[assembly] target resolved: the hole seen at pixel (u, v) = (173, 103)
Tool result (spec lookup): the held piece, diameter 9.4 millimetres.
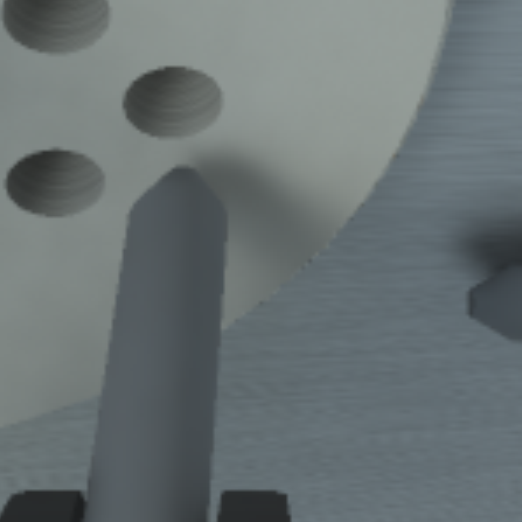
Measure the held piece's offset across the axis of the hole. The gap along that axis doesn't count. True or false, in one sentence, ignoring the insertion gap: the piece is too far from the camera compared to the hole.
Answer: True, it is too far from the camera.

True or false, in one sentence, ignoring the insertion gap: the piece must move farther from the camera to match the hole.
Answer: False, it must not move farther from the camera.

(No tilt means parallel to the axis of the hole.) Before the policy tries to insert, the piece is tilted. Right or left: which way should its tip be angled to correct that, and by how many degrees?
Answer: Left, 4 degrees

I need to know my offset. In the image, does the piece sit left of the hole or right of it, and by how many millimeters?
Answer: Right of it, 1.0 mm

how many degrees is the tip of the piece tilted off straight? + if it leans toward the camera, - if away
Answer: -3°

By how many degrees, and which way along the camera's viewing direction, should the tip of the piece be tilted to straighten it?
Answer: 3° toward the camera

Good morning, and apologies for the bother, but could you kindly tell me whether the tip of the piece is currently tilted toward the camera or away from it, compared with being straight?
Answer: Away
